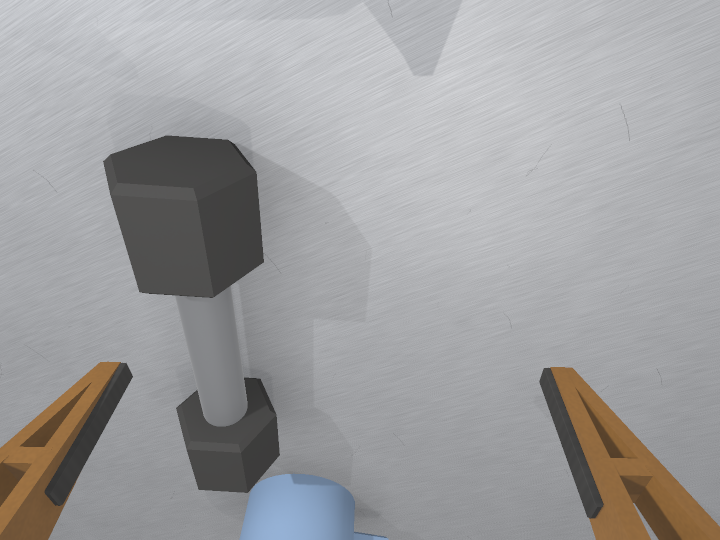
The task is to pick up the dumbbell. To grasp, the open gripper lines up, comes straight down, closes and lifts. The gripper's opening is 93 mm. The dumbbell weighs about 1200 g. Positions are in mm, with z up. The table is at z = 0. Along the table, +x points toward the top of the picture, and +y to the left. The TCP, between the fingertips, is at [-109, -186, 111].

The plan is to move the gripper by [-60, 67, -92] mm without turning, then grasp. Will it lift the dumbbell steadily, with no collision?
No

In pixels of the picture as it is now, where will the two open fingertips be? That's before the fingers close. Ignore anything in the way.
[113, 300] and [308, 301]

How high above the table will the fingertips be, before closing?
20 mm
